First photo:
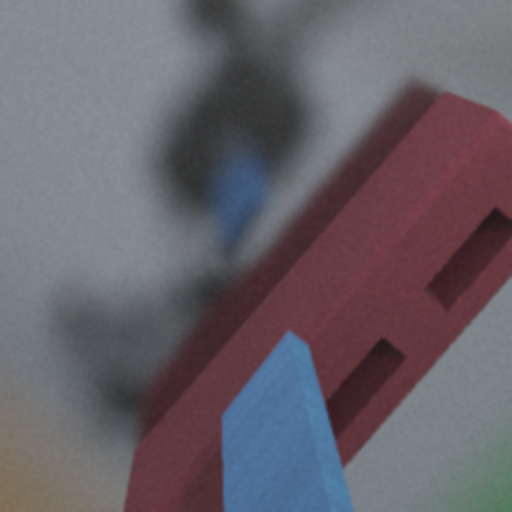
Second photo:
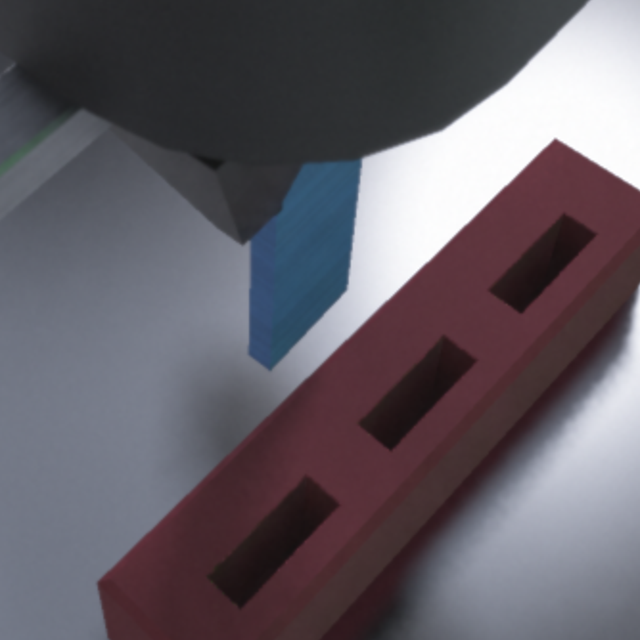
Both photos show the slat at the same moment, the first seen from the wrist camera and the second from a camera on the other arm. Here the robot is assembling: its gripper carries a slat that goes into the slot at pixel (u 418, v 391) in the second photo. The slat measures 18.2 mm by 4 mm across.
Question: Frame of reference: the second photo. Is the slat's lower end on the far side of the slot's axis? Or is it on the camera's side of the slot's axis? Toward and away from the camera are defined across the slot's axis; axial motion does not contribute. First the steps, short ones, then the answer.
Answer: The second photo: tip at [298, 322], slot at [418, 391]
The first photo: tip at [264, 379], slot at [358, 390]
Let g be the gap along the axis, d the offset away from the second photo's camera, and s the offset to the right in the second photo
s ≈ -18.2 mm
In the second photo it looks 5.4 mm out along the axis: 0.49 g + 0.87 d + 0.08 s = 5.4
In the first photo it looks -5.5 mm out along the axis: 0.63 g - 0.69 d + 0.36 s = -5.5
Solving: g = 6.4 mm, d = 4.3 mm
=> far side
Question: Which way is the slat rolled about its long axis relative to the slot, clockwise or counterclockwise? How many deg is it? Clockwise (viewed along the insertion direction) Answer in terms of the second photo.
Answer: counterclockwise, 3°
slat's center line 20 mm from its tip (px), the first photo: [280, 492]
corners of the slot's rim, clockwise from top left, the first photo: [382, 337], [407, 358], [334, 442], [309, 421]
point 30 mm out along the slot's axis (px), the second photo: [441, 277]
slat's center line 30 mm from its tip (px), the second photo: [307, 200]
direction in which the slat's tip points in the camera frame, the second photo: [0.06, 0.67, 0.74]
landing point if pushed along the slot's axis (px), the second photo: [297, 345]
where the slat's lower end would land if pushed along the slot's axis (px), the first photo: [261, 353]
